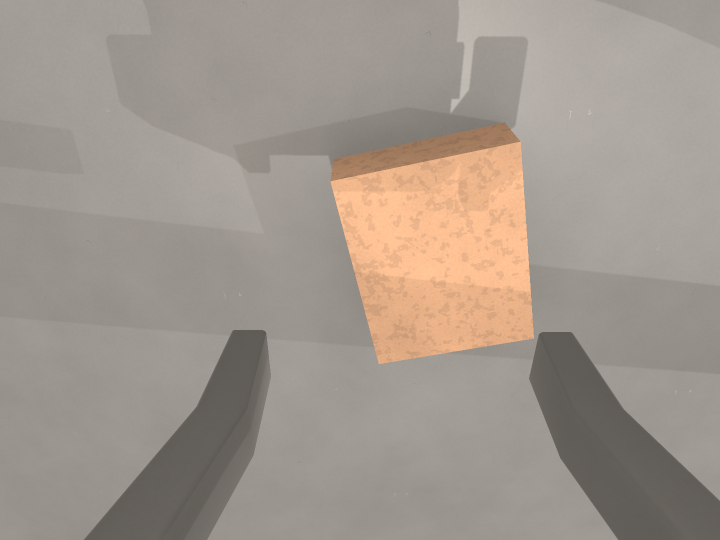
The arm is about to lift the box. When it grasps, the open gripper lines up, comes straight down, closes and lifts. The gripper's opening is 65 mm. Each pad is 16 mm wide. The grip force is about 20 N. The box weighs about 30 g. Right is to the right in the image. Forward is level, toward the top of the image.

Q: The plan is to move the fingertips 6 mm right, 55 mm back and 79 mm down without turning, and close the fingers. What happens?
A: A finger hits the box on the way in.

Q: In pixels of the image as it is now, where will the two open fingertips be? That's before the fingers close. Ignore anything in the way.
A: (322, 334) and (474, 335)

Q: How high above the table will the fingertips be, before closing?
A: 13 mm

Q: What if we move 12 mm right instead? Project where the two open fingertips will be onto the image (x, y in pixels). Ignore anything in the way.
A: (319, 355) and (583, 356)

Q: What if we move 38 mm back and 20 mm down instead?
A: (289, 406) and (495, 408)

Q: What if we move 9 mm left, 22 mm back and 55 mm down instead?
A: (272, 302) and (455, 303)

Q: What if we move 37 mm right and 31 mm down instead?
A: (409, 287) and (629, 288)
